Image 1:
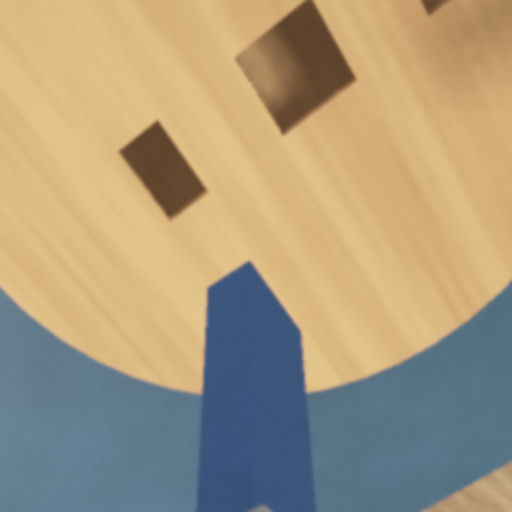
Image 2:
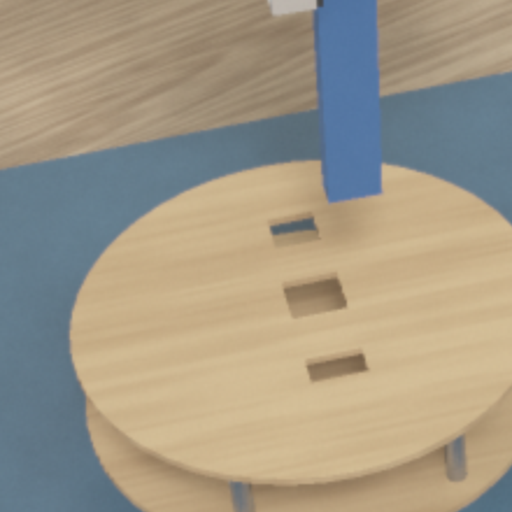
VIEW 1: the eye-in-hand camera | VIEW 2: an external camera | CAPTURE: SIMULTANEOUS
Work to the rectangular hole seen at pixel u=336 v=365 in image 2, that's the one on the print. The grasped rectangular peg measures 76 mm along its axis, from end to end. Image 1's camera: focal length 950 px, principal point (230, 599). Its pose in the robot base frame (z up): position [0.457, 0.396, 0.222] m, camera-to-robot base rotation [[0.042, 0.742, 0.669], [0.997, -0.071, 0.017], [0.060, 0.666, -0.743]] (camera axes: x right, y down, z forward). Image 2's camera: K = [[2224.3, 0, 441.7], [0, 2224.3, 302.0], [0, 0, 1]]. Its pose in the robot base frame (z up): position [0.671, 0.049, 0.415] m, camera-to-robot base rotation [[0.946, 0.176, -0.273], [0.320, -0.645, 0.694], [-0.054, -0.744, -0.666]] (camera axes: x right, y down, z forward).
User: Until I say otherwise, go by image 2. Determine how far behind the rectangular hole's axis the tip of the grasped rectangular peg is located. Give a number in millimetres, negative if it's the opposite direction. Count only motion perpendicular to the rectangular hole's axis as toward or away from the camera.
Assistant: +8.8
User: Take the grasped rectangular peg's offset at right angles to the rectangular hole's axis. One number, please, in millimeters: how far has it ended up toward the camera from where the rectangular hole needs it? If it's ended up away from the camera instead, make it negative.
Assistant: -8.8 mm
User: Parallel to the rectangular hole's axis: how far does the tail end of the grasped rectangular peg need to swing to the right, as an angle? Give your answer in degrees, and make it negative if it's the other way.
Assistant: -2
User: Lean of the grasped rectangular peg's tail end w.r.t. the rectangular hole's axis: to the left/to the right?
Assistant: Right
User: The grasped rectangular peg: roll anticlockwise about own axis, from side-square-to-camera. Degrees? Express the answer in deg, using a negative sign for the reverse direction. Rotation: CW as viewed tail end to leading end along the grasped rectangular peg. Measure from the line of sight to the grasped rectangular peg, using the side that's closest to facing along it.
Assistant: +11
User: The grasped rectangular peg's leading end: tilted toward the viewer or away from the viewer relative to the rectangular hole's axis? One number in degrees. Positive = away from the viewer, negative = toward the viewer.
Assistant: +6
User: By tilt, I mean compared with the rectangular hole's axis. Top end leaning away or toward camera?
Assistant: toward
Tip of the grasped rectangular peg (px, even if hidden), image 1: (255, 307)
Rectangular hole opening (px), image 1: (164, 172)
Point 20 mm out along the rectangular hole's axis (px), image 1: (165, 217)
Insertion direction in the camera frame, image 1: [-0.06, -0.67, 0.74]
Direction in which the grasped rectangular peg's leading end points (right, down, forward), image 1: [0.01, -0.73, 0.69]
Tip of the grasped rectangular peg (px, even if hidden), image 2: (352, 190)
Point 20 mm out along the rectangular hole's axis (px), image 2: (329, 301)
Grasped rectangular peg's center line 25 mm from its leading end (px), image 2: (348, 107)
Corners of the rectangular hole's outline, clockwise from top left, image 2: (304, 359), (361, 347), (369, 370), (311, 382)
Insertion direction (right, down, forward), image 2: [0.05, 0.74, 0.67]
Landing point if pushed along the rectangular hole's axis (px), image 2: (367, 336)
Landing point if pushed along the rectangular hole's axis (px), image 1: (233, 190)
